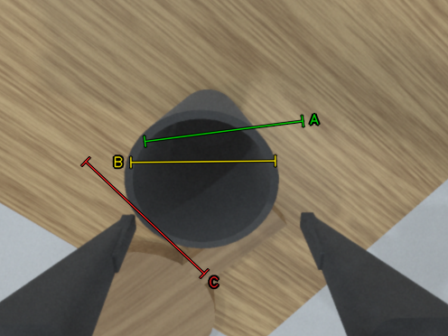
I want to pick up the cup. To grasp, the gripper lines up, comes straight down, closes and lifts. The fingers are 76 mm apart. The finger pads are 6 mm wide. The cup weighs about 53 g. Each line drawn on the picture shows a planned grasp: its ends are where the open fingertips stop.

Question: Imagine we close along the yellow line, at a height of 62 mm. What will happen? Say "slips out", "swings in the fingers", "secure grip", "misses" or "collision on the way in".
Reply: secure grip
